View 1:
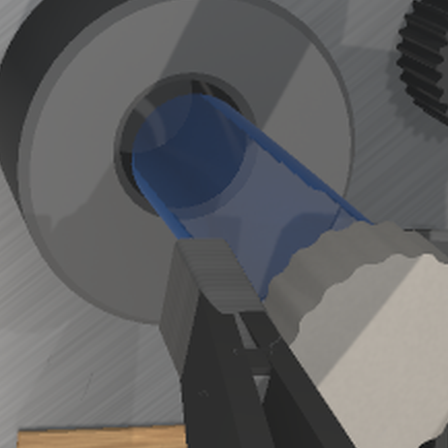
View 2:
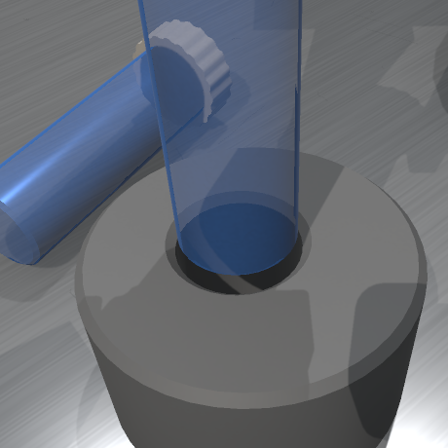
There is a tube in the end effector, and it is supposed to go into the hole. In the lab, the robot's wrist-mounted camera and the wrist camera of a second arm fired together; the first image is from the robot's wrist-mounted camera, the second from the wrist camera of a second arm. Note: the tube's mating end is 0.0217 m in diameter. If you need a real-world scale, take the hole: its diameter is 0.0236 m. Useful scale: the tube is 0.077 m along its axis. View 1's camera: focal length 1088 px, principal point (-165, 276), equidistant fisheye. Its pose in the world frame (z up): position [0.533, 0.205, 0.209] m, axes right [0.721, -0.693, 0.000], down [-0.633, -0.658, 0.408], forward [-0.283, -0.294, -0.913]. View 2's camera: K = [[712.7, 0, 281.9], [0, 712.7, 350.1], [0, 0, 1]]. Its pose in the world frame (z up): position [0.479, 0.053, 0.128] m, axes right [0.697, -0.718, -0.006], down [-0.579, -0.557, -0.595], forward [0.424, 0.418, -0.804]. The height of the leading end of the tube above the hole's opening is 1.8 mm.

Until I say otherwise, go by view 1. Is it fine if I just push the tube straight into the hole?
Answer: Yes. It's lined up and straight, so guide it straight in.
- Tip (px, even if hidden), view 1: (190, 153)
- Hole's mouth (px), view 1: (187, 147)
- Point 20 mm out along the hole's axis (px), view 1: (224, 186)
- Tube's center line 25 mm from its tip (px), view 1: (239, 203)
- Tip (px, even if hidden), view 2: (238, 234)
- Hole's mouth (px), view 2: (238, 239)
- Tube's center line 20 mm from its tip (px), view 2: (231, 142)
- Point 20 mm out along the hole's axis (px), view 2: (231, 150)
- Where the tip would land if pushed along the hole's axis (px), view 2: (238, 241)
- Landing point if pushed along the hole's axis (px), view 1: (187, 150)
